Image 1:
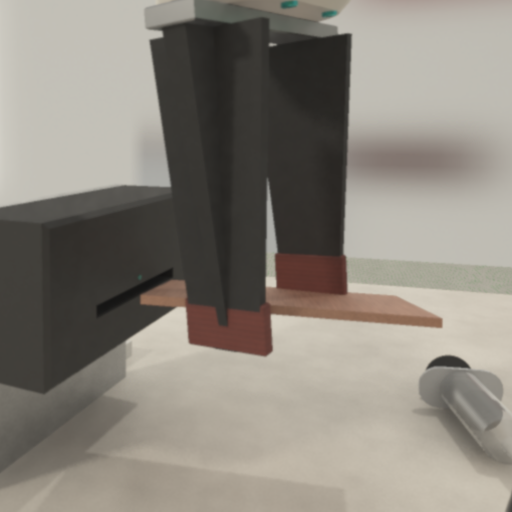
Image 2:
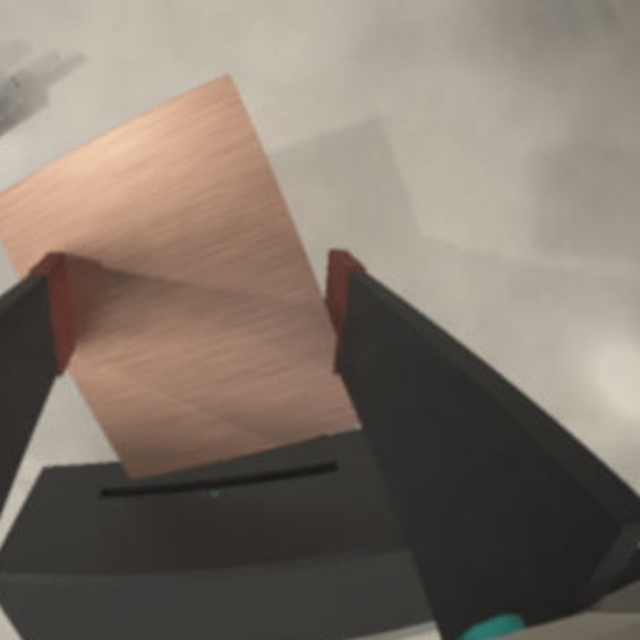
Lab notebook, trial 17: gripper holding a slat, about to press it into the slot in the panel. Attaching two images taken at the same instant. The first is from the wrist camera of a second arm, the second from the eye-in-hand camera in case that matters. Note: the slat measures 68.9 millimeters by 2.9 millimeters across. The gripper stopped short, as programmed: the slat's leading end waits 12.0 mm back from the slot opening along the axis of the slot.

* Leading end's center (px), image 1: x=158, y=290
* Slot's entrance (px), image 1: x=139, y=289
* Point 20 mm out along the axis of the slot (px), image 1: x=186, y=296
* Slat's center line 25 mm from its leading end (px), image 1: x=225, y=295
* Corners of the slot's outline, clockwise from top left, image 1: x=96, y=305, x=173, y=267, x=173, y=277, x=96, y=318
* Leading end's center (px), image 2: x=240, y=453
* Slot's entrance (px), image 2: x=216, y=483
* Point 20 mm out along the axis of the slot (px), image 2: x=204, y=426
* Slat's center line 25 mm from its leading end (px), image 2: x=204, y=377
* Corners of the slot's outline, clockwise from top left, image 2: x=101, y=488, x=335, y=461, x=338, y=470, x=98, y=498
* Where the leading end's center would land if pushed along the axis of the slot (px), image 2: x=246, y=487
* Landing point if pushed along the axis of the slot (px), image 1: x=129, y=286
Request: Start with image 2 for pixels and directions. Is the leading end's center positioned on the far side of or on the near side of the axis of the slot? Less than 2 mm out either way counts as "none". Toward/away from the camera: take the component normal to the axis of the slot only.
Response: Near side
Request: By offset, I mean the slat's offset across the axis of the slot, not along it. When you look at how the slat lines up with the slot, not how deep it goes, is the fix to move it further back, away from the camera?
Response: Yes
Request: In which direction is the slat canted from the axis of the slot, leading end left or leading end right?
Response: Right
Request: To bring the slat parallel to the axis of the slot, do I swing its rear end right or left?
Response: Right
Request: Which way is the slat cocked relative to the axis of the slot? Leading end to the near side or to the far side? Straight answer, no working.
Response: Near side
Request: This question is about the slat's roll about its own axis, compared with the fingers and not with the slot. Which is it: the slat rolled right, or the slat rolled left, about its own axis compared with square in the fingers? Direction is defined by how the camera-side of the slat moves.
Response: Left
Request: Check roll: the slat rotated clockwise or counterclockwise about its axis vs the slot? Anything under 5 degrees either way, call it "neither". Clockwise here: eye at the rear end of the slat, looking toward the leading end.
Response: Clockwise
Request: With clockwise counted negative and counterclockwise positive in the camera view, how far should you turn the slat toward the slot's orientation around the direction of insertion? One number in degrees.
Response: +9°
